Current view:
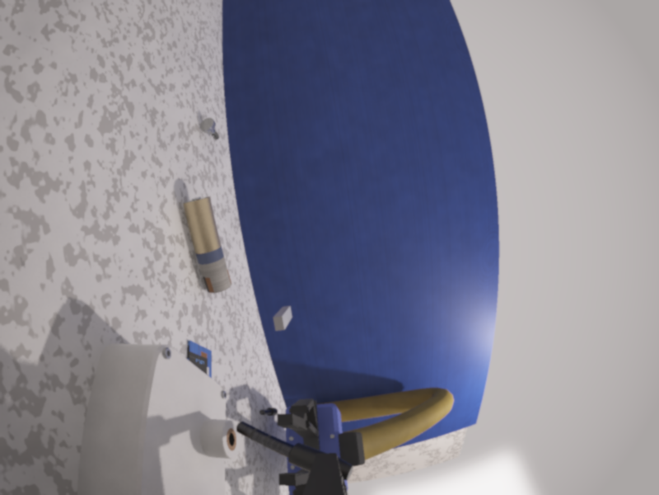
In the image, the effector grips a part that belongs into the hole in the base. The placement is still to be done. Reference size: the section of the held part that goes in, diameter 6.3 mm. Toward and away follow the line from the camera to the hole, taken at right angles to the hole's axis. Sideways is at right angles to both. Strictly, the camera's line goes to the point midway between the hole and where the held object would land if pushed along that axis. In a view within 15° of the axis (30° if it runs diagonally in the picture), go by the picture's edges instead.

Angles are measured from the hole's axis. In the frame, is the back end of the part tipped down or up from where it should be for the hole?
down

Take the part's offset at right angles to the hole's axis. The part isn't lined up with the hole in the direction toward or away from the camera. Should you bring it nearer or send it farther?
Nearer

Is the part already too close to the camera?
No

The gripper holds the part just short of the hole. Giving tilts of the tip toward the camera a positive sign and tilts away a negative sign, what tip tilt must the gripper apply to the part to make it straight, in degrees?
+13°

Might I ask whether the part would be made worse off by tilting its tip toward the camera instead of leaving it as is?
No

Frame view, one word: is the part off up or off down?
up

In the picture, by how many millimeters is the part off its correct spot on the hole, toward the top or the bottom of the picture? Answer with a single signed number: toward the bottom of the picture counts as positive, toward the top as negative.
-6.7 mm

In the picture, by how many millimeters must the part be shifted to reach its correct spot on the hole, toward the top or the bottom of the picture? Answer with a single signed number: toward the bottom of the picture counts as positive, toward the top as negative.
+6.7 mm
